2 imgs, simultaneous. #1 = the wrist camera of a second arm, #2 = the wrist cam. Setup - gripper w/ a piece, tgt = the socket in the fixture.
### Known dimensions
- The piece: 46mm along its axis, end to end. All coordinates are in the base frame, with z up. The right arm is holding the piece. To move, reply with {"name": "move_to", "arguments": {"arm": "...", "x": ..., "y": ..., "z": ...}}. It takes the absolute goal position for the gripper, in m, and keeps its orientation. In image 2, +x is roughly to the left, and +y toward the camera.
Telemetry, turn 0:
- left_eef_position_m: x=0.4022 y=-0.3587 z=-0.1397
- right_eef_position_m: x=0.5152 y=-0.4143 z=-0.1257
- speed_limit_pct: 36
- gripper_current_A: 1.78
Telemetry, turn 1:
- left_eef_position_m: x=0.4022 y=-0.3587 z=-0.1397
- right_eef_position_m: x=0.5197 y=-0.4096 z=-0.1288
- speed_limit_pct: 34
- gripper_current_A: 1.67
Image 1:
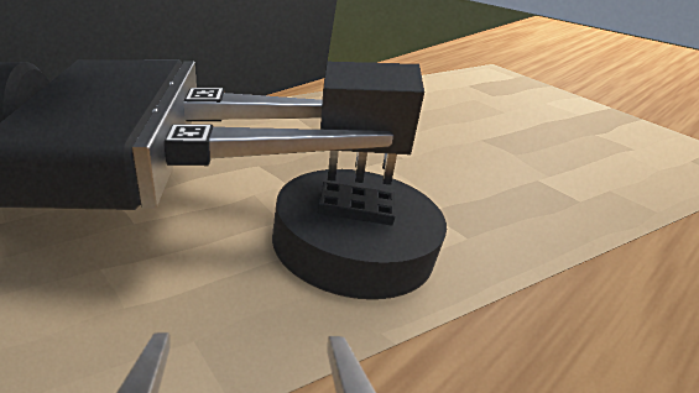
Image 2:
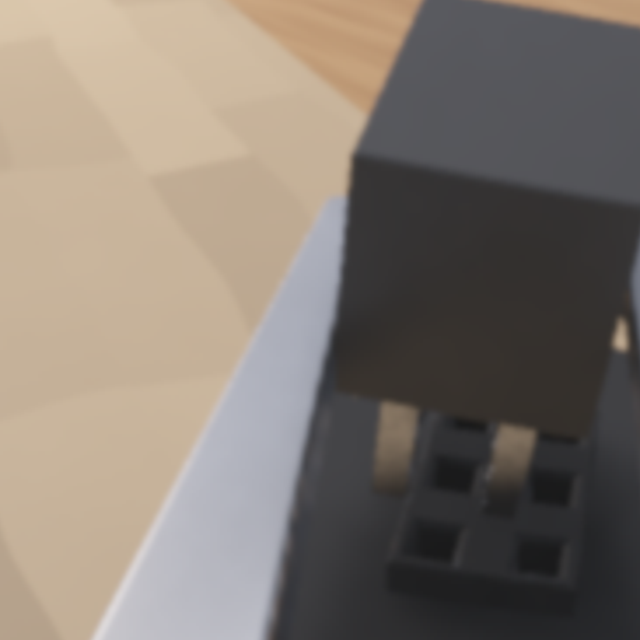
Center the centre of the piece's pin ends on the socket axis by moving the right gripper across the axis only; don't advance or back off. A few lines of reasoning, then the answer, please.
Now at x=0.5197 y=-0.4096 z=-0.1288
Move by x=-0.0054 y=-0.0007 z=0.0000
x: 0.5197 - 0.0054 = 0.5143
y: -0.4096 - 0.0007 = -0.4103
z: -0.1288 + 0.0000 = -0.1288
=> {"name": "move_to", "arguments": {"arm": "right", "x": 0.5143, "y": -0.4103, "z": -0.1288}}
